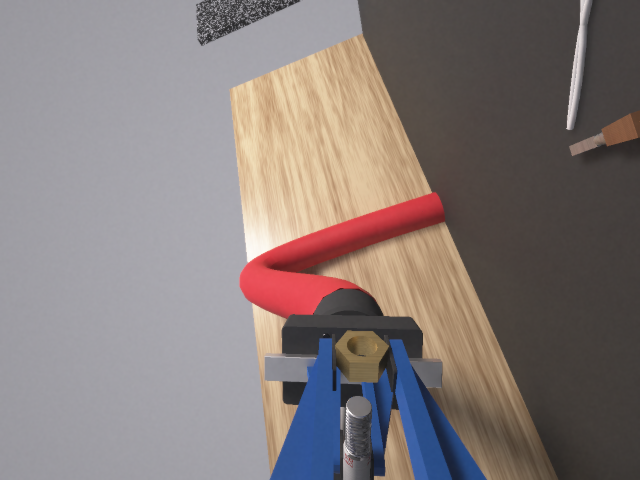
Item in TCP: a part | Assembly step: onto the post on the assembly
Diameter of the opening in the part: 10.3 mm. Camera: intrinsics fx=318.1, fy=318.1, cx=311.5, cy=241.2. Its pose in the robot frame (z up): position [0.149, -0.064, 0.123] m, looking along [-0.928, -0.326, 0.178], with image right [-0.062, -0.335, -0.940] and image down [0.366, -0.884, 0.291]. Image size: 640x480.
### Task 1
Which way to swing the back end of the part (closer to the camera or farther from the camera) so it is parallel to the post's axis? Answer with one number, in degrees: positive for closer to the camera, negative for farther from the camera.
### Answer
-1
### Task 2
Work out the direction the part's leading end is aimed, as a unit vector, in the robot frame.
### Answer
[-0.01, -0.95, 0.31]
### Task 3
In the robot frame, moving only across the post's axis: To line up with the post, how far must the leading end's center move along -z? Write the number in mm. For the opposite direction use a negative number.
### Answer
0
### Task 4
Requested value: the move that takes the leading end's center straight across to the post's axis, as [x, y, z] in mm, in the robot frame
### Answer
[-0.1, 0.0, 0.1]
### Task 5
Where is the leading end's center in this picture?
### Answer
[361, 365]
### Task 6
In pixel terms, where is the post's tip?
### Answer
[359, 405]
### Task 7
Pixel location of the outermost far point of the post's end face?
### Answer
[359, 395]
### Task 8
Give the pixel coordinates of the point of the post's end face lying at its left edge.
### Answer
[346, 404]
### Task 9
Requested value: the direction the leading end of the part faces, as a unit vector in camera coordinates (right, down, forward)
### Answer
[0.02, 0.93, 0.38]
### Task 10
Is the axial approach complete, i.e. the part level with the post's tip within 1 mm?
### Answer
No
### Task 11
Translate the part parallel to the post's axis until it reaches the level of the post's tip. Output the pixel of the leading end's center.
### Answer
[359, 406]
